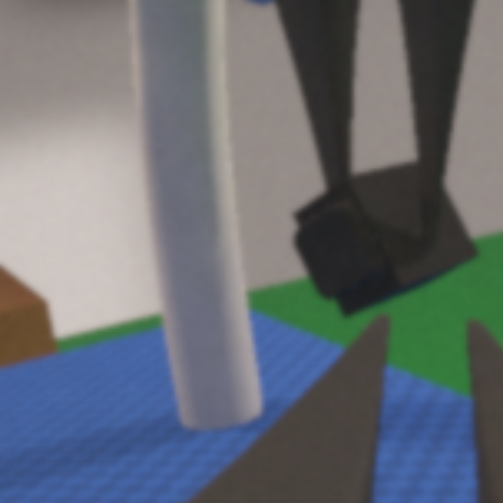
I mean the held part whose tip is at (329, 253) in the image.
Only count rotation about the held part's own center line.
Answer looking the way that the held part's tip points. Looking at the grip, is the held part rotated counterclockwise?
No
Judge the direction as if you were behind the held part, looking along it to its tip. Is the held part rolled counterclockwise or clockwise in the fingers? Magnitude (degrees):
18° clockwise
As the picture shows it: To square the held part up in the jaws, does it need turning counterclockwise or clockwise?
Clockwise
